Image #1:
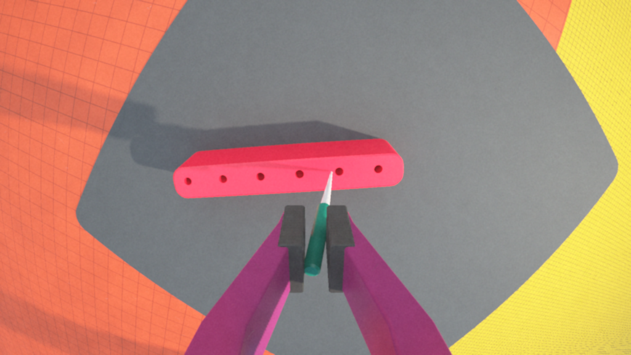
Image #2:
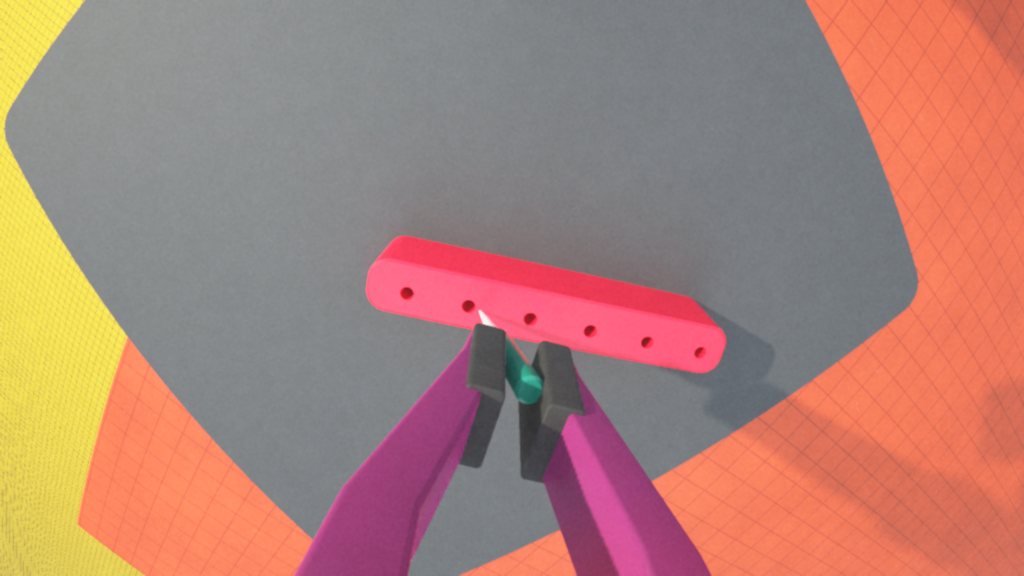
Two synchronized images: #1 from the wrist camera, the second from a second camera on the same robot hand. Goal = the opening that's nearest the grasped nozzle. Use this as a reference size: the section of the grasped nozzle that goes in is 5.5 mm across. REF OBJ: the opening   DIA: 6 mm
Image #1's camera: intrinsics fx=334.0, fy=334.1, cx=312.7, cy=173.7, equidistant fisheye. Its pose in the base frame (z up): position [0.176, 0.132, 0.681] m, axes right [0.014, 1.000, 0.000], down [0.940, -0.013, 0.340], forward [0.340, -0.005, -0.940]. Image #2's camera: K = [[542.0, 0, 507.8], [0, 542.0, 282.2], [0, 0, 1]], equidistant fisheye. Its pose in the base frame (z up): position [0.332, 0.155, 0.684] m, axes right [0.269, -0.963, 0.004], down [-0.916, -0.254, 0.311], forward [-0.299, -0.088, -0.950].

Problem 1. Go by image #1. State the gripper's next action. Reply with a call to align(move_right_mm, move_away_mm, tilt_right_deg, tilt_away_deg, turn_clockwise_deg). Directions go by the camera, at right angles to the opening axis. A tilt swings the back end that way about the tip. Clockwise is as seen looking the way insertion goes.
align(5.1, 1.2, 10, -8, 0)
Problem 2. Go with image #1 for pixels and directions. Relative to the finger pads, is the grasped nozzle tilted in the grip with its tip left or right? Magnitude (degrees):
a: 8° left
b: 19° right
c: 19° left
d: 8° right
d
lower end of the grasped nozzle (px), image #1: x=331, y=172
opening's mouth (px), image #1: x=339, y=171
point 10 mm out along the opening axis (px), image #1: x=340, y=176
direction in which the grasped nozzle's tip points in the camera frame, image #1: [0.15, -0.50, 0.86]
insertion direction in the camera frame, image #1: [0.00, -0.34, 0.94]
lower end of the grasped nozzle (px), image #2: x=480, y=311
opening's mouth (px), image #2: x=468, y=306
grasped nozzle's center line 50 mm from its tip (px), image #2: x=502, y=346
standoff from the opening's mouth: 1.5 mm
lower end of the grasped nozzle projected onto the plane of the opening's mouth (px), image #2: x=480, y=310
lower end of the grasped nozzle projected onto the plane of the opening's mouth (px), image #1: x=331, y=171
